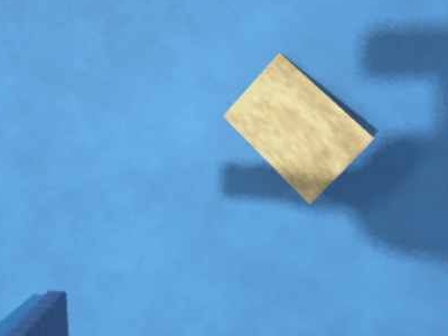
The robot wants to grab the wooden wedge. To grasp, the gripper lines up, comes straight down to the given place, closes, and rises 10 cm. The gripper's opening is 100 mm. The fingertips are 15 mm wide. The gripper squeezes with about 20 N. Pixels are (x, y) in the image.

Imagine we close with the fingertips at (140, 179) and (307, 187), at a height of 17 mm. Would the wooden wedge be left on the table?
Yes
